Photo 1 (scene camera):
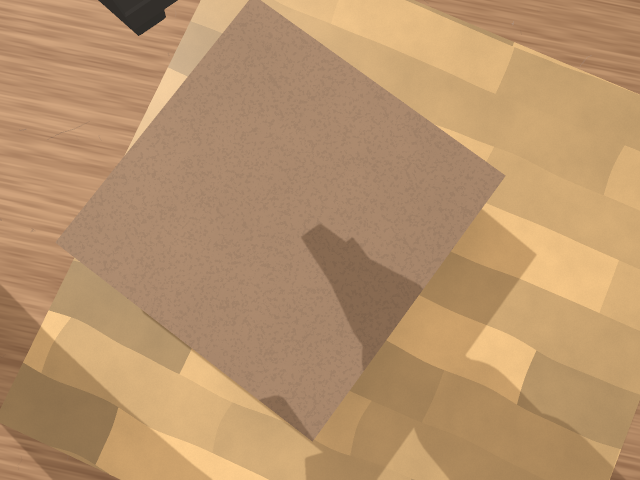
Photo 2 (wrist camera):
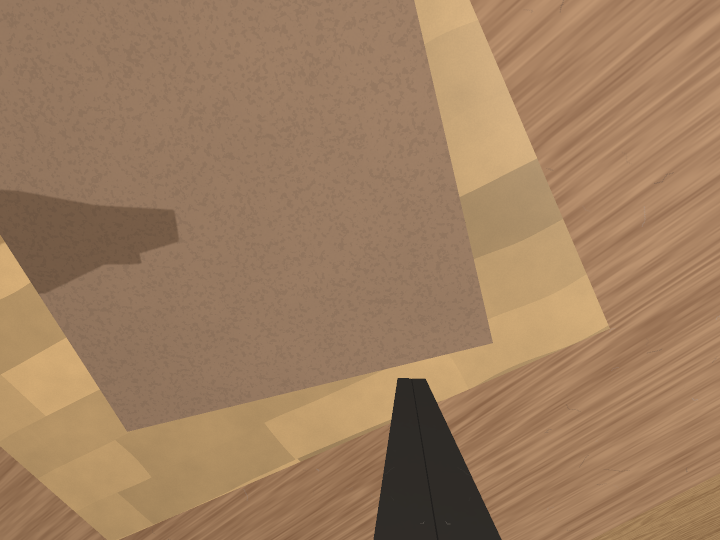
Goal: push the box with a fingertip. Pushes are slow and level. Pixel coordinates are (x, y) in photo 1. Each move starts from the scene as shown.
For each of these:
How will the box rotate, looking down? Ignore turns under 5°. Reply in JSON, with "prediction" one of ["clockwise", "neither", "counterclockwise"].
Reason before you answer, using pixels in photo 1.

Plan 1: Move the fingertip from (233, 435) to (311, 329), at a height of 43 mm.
Center of mass: (285, 218)
Looking along the push, its line passes 57 mm right of the center of mass.
Pushing on the right turns it counterclockwise.
Answer: {"prediction": "counterclockwise"}

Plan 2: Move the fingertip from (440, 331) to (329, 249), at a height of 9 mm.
Center of mass: (285, 218)
Looking along the push, its line passes 3 mm right of the center of mass.
That leaves almost no lever to turn it.
Answer: {"prediction": "neither"}

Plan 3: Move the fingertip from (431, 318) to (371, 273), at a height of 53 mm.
Center of mass: (285, 218)
Looking along the push, its line passes 3 mm right of the center of mass.
That leaves almost no lever to turn it.
Answer: {"prediction": "neither"}
